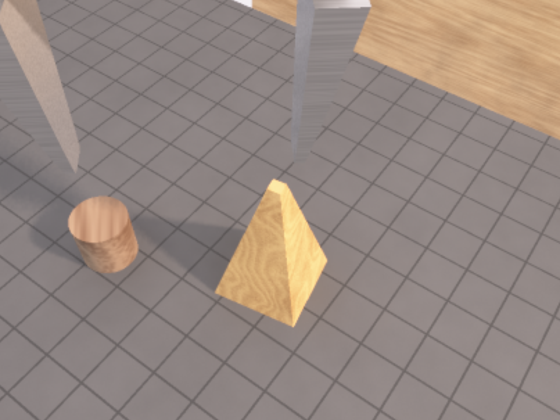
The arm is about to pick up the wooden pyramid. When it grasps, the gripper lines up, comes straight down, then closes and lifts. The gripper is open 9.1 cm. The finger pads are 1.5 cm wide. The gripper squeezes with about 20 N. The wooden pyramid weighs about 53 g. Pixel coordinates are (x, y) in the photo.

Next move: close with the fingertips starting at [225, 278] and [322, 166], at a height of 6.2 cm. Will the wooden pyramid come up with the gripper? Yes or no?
Yes
